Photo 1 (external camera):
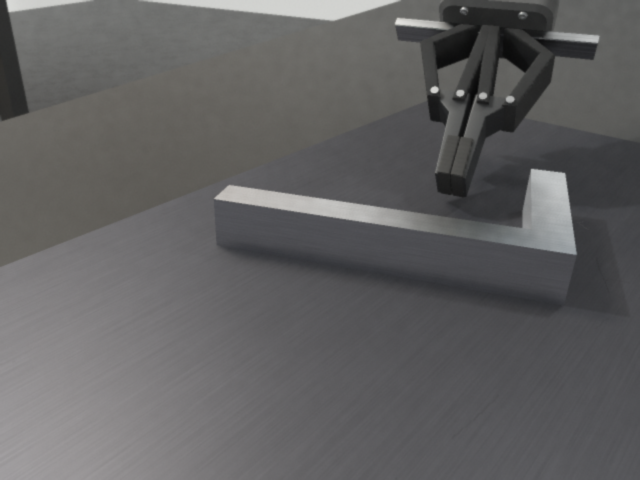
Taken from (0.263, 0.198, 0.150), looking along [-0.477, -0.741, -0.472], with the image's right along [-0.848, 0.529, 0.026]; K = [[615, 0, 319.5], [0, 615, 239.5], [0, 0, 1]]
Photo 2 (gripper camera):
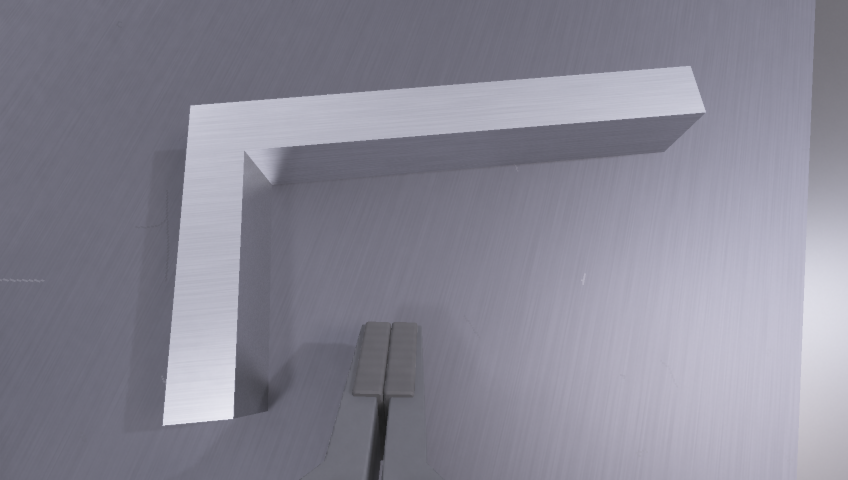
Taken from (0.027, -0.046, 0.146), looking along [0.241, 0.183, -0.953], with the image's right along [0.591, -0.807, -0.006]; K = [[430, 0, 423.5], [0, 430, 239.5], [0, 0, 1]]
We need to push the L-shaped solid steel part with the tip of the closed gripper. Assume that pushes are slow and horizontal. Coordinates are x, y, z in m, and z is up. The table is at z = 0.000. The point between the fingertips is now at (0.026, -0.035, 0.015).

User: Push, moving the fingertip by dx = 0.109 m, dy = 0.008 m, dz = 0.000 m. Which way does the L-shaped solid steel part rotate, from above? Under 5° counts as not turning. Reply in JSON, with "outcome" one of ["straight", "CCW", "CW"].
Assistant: {"outcome": "CCW"}

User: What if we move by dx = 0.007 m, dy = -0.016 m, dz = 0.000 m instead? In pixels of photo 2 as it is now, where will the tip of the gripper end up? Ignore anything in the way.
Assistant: (451, 370)
